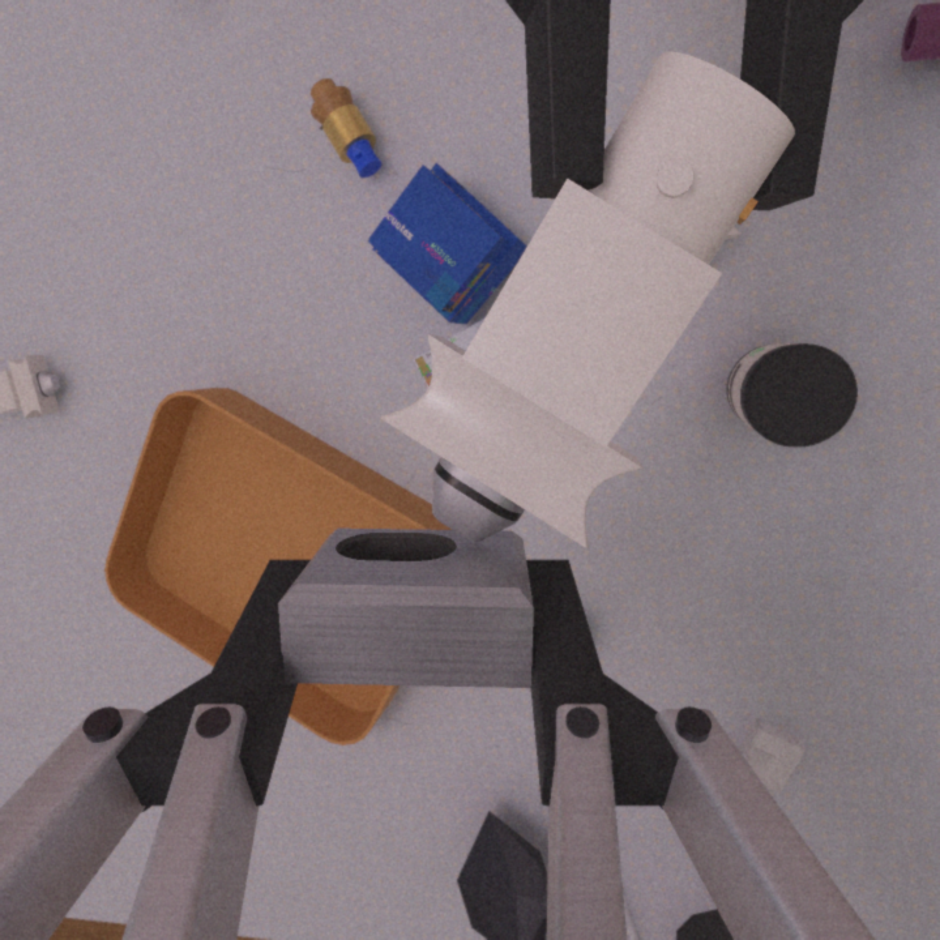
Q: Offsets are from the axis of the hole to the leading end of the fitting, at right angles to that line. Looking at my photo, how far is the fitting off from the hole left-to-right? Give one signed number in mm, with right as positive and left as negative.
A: +11.1 mm
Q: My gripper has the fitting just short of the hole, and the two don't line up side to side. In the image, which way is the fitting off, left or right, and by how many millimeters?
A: Right, 11.1 mm
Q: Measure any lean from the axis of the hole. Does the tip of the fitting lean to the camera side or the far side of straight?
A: It leans to the far side, by 4°.
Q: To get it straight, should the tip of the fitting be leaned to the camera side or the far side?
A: Lean it 4° to the camera side.
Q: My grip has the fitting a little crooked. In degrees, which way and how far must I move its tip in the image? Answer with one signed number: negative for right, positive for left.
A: -30°
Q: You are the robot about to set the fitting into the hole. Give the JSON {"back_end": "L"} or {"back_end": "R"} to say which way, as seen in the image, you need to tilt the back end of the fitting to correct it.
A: {"back_end": "L"}
